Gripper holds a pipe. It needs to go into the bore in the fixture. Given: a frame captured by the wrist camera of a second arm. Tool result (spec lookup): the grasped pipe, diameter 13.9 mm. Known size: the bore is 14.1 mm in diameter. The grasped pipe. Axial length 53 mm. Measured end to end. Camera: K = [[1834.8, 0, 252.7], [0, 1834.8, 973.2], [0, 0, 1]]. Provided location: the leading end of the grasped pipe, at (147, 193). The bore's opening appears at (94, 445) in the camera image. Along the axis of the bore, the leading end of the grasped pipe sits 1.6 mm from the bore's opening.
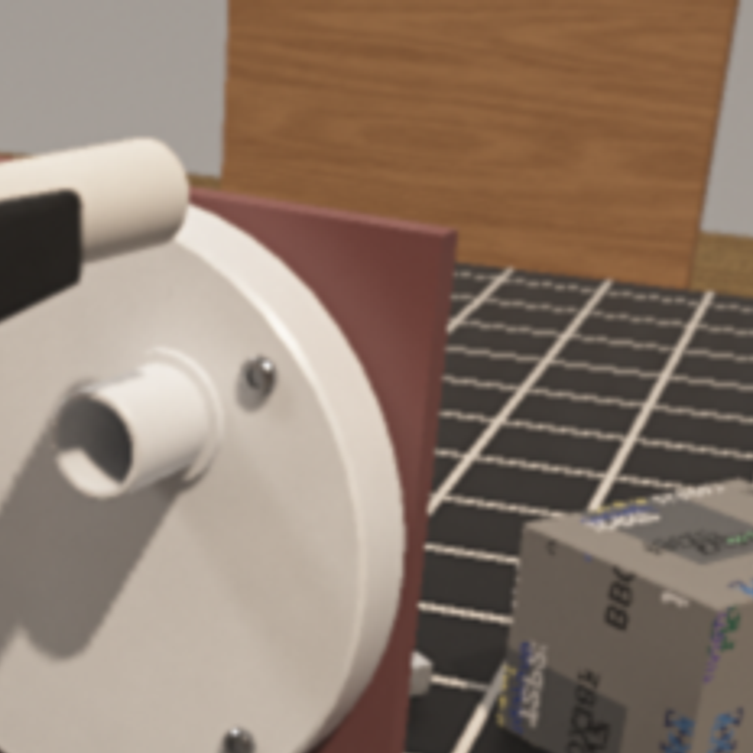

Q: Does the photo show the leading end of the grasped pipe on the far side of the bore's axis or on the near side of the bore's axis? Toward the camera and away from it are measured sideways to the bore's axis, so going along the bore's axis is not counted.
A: near side
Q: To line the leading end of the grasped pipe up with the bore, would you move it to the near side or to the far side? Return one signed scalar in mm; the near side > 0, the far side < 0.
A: -23.6
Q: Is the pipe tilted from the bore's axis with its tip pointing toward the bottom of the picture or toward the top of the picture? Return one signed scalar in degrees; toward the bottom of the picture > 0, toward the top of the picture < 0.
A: 1.0
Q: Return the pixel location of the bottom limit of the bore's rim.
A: (109, 491)
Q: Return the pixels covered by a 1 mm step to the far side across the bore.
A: 5.2
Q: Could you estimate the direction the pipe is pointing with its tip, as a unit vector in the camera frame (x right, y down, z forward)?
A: [0.55, -0.43, 0.72]
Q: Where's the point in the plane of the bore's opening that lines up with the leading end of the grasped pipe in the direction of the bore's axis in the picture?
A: (154, 192)
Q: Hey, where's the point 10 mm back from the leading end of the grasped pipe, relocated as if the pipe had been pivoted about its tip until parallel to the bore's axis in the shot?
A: (107, 203)
